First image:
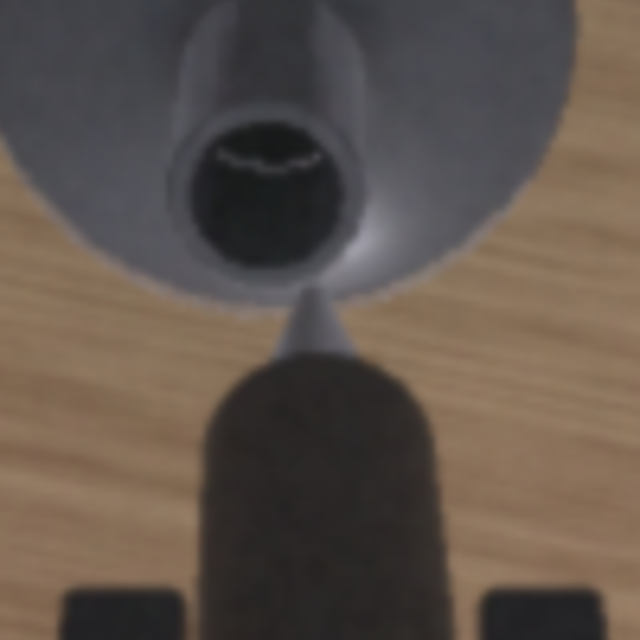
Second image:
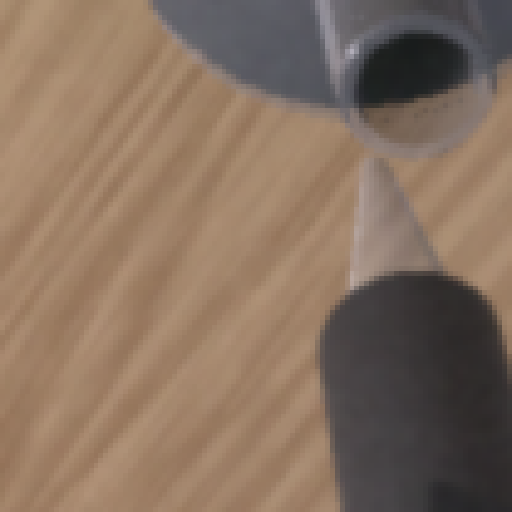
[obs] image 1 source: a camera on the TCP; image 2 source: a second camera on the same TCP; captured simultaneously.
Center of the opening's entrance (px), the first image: (266, 196)
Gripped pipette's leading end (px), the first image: (312, 299)
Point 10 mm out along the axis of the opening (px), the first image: (264, 242)
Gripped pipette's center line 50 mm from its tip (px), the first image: (324, 600)
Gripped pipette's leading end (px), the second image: (374, 165)
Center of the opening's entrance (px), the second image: (417, 89)
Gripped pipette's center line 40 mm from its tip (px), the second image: (425, 425)
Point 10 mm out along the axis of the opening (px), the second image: (430, 142)
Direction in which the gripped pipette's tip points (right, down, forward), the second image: [-0.14, -0.68, 0.72]
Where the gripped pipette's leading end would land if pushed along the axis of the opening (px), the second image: (362, 108)
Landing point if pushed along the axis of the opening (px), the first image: (313, 248)
